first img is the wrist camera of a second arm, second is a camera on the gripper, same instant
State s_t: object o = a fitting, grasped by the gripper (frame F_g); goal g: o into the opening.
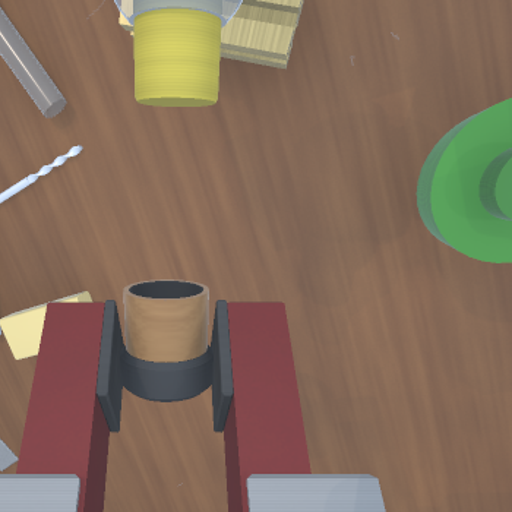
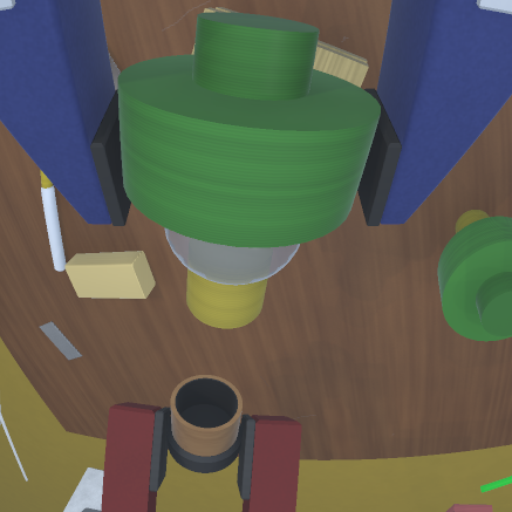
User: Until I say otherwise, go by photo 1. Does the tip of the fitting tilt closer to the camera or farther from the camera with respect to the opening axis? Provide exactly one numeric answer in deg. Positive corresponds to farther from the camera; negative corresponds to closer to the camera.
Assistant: 2
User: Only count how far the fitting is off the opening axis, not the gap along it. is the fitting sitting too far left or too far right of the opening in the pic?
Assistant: too far right
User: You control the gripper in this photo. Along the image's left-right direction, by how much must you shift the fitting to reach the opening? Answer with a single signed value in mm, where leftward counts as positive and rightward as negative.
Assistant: +2.3 mm
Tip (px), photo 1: (176, 102)
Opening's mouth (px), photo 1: (166, 289)
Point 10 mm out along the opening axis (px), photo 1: (166, 244)
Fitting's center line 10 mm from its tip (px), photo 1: (177, 42)
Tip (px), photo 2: (224, 302)
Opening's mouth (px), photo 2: (206, 402)
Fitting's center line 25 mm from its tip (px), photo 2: (236, 203)
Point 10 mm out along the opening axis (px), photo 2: (208, 380)
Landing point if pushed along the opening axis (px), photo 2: (215, 402)
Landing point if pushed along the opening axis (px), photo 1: (176, 288)
